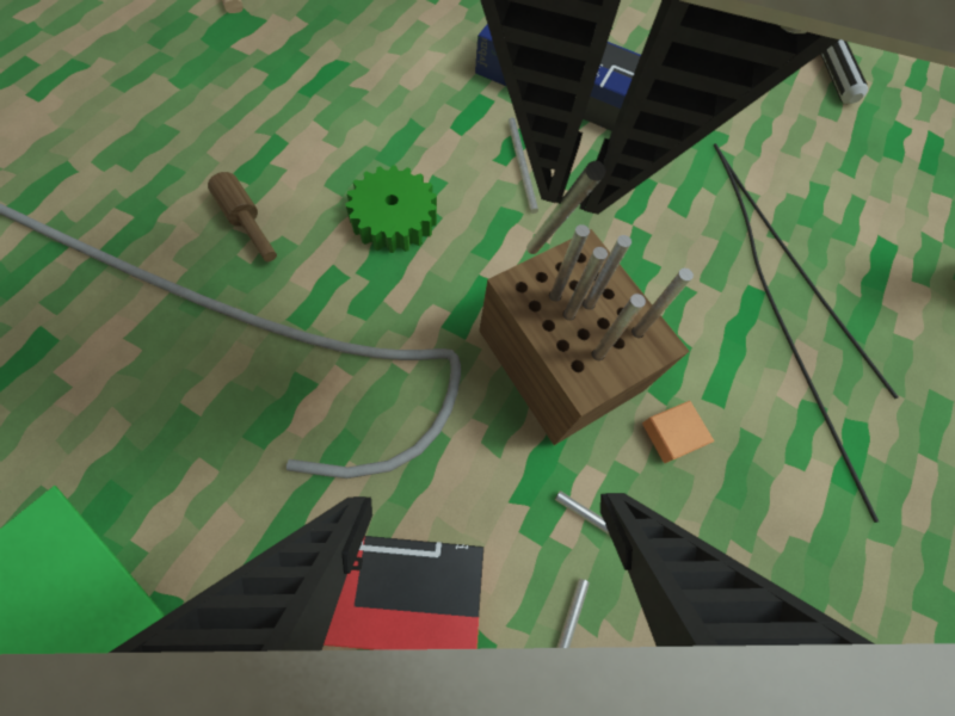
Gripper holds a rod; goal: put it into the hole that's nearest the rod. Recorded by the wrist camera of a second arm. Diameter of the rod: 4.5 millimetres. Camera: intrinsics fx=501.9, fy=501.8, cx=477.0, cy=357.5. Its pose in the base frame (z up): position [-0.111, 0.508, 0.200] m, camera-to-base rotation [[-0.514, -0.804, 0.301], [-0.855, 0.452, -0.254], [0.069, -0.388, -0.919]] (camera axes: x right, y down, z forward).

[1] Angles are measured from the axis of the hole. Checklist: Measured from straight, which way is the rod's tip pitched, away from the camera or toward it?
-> The tip is pitched 19° away from the camera.

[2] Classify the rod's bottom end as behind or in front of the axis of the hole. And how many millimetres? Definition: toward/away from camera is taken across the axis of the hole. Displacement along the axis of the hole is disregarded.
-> 0.2 mm behind

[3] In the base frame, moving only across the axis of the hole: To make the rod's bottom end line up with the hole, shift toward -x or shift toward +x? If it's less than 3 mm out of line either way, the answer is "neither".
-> neither

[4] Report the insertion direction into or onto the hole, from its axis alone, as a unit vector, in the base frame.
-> [0.00, 0.00, -1.00]

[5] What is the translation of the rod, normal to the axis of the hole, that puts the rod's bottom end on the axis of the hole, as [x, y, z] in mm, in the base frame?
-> [-0.2, 0.1, 0.0]

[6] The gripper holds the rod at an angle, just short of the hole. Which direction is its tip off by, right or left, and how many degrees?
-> Left, 7 degrees

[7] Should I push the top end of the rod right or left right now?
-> Left

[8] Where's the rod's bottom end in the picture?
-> (532, 247)

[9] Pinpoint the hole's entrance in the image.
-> (521, 287)

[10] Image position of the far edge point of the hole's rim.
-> (523, 281)

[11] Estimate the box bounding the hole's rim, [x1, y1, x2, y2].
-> [515, 281, 527, 292]

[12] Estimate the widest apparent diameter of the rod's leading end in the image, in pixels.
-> 13

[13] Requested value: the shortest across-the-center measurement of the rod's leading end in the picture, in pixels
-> 12

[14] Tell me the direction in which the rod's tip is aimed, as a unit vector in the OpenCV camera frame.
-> [-0.10, 0.04, 0.99]

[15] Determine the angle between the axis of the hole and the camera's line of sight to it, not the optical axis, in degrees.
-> 32

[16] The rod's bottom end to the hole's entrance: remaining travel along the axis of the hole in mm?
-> 26.2 mm

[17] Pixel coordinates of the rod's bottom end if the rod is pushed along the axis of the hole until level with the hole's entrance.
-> (521, 286)

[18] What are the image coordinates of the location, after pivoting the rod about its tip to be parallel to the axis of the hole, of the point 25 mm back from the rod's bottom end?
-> (546, 199)
